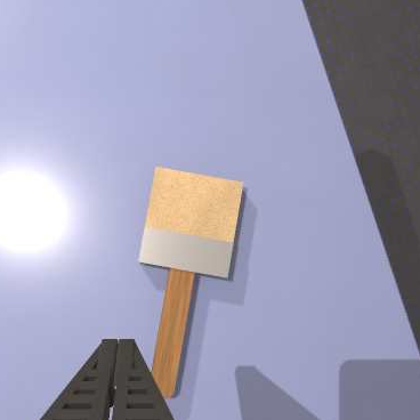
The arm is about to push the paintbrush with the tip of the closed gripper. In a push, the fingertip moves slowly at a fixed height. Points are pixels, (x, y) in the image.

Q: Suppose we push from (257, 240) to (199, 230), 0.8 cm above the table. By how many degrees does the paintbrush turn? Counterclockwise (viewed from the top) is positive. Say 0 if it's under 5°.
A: 15
